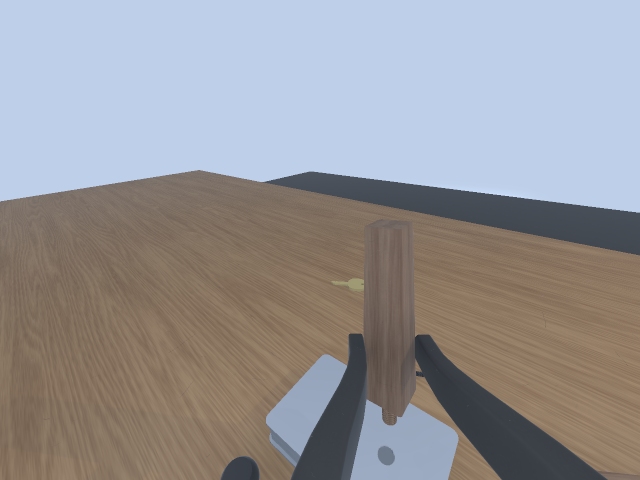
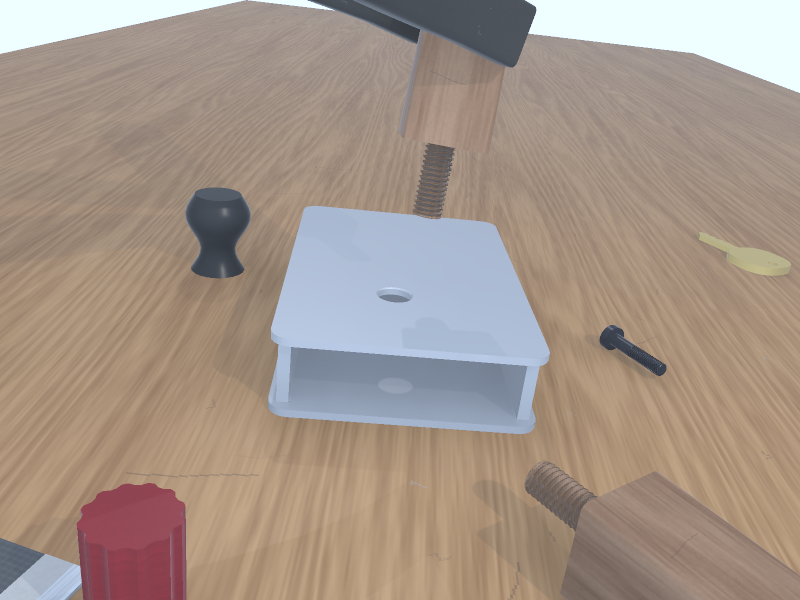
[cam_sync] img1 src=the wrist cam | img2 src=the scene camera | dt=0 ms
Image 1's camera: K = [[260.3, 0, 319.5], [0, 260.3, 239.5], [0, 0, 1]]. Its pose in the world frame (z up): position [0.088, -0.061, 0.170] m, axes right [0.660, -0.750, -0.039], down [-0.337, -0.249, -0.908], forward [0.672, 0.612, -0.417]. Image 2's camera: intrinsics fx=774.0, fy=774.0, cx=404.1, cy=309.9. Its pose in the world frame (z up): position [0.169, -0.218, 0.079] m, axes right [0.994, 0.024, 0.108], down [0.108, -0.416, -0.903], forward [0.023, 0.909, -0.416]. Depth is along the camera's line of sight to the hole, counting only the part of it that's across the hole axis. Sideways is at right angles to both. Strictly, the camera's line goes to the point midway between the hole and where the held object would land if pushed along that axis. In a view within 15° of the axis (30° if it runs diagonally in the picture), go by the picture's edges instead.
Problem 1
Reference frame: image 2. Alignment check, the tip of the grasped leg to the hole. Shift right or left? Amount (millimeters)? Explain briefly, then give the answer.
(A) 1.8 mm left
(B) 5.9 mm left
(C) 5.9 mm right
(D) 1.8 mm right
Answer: Tip at (426, 215), hole at (394, 294)
Gap along the axis ≈ 22.0 mm
Pushed straight in, it lands at (417, 293)
Its miss has a component of 22.0 px right
Scale that way ≈ 3.72 px/mm
Offset = 22.0 / 3.72 = 5.9 mm
Answer: B

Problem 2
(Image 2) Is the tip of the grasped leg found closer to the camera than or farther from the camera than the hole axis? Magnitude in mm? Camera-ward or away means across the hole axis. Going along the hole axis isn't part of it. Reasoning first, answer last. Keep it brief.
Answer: Image 2: tip at (426, 215), hole at (394, 294)
Image 1: tip at (389, 419), hole at (386, 455)
Let g be the gap along the axis, d the offset away from image 2's camera, and s the offset to the right in image 2
s ≈ 5.9 mm
In image 2 it looks 21.3 mm out along the axis: 0.92 g + 0.4 d - 0.01 s = 21.3
In image 1 it looks -0.4 mm across the axis (right is positive): -0.92 d + 0.38 s = -0.4
Solving: g = 22.0 mm, d = 2.9 mm
Answer: 2.9 mm farther

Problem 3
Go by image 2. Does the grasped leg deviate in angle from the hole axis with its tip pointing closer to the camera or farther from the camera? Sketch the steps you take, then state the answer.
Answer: If it were straight, the grasped leg would be seen about 73° from end-on
It's seen about 80° from end-on
Its top leans 80 - 73 = 7° farther from the camera, so its tip points closer to the camera
Answer: closer

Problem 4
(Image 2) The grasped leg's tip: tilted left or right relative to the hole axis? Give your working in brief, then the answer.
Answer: Tip at (426, 215)
30 mm back along its center line: (450, 97)
If it were straight, that would be at (441, 97)
The difference has a component of 9.5 px right
At about 4.09 px/mm, that's 9.5 / 4.09 = 2.3 mm
Its top leans asin(2.3 / 30) = 4° that way, so its tip points left
Answer: left

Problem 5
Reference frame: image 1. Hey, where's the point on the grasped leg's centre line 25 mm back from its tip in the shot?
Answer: (389, 383)

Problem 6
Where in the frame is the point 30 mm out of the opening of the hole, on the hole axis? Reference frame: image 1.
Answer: (389, 422)

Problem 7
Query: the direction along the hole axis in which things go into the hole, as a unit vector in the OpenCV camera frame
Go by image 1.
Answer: [0.04, 0.91, 0.42]

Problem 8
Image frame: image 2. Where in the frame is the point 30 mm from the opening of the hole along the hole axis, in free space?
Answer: (407, 185)

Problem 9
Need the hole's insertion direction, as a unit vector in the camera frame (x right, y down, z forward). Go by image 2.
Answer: [-0.11, 0.90, 0.42]

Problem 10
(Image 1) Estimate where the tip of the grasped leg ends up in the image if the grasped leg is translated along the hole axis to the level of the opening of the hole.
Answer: (386, 442)

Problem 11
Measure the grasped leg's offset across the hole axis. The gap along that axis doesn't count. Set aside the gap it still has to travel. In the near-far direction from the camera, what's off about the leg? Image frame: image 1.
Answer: It's too far from the camera.

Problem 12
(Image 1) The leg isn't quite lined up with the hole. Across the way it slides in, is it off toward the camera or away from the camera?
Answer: away
